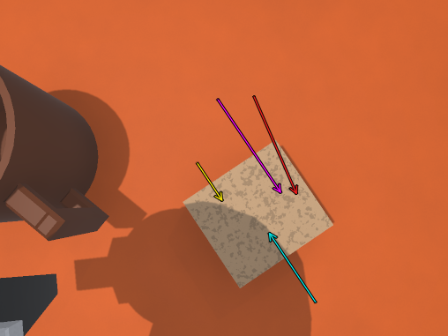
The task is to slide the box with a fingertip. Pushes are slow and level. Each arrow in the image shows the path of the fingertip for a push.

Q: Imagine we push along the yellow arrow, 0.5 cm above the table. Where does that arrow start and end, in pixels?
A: From (197, 163) to (221, 200)

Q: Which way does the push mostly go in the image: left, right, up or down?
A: down

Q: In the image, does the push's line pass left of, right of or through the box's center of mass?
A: Left of it

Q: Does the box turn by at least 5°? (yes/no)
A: yes
